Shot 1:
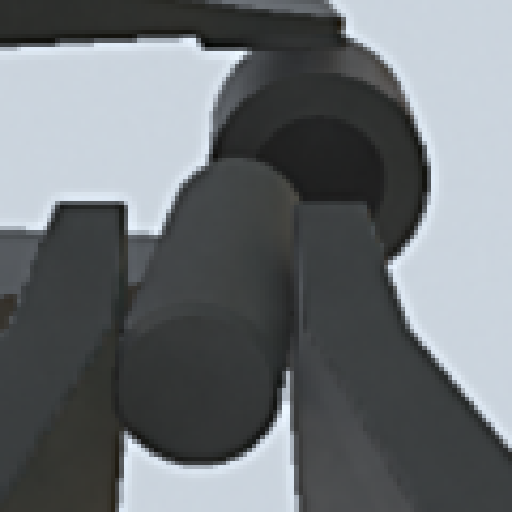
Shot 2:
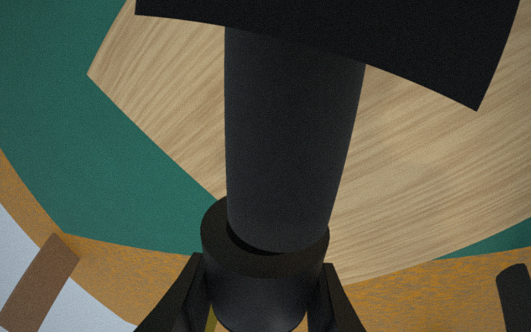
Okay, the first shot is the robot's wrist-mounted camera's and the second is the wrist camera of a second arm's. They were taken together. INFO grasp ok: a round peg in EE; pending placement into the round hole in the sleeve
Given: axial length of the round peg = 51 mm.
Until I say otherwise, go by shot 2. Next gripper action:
Tilt the round peg's rear end 3.4 degrees away from the viewer, pivoting on its leading end. Shift the round peg 0.2 cm to the left and 0.9 cm away from the viewer. Then push it straight in.
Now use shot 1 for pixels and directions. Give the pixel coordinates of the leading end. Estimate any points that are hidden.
(236, 221)
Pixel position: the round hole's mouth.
(318, 182)
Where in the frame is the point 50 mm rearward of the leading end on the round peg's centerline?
(195, 385)
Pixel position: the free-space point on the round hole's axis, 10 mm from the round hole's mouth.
(321, 205)
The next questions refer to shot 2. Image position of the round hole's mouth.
(265, 226)
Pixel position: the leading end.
(278, 217)
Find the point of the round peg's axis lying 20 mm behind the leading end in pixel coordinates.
(292, 81)
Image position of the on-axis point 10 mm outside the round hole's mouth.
(268, 184)
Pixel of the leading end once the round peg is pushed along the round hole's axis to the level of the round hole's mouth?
(272, 262)
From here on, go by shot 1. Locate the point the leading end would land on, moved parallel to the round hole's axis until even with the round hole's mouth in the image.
(237, 196)
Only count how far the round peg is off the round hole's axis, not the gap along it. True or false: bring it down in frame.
False
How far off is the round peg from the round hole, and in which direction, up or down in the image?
2 mm down
